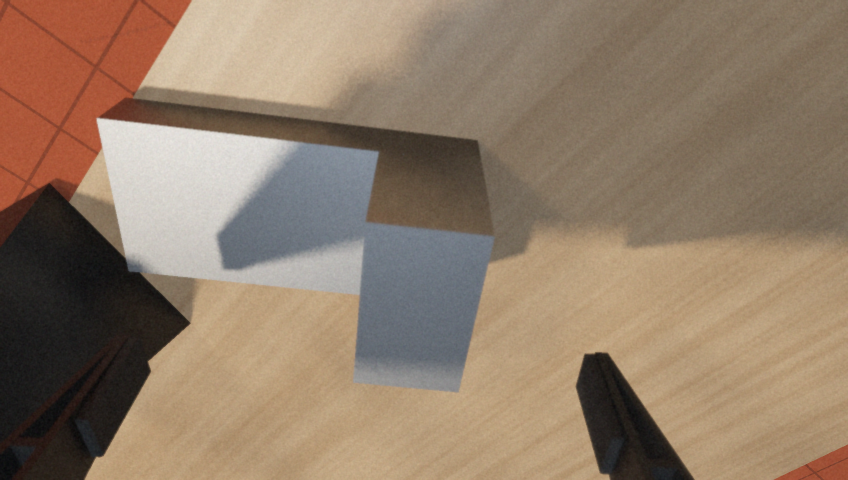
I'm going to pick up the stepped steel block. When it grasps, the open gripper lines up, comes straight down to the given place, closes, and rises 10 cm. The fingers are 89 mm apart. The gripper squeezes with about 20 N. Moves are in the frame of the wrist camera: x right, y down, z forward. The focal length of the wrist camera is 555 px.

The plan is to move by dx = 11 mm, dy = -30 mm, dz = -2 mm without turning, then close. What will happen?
It's held firmly, and lifts cleanly.

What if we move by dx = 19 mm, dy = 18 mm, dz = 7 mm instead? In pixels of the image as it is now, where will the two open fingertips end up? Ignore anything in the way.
(251, 428) and (656, 442)

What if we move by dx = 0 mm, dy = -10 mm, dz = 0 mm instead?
(146, 303) and (579, 319)

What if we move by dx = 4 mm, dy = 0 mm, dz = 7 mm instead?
(179, 347) and (587, 361)

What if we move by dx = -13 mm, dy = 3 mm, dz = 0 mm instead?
(82, 366) and (515, 382)

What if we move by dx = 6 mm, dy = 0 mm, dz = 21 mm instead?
(217, 335) and (581, 348)
